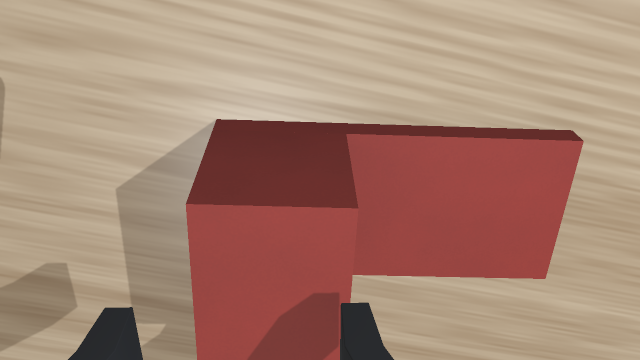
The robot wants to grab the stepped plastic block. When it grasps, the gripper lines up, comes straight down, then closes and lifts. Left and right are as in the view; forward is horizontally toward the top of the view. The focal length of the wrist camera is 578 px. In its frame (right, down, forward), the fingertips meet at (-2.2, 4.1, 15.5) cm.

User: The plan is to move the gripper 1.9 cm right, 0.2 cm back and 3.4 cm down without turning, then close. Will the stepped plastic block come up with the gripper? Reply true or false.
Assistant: false

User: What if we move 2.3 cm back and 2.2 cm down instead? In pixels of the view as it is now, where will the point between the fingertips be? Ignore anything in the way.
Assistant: (252, 339)

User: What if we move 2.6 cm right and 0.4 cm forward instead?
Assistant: (336, 322)

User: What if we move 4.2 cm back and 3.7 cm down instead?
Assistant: (257, 350)
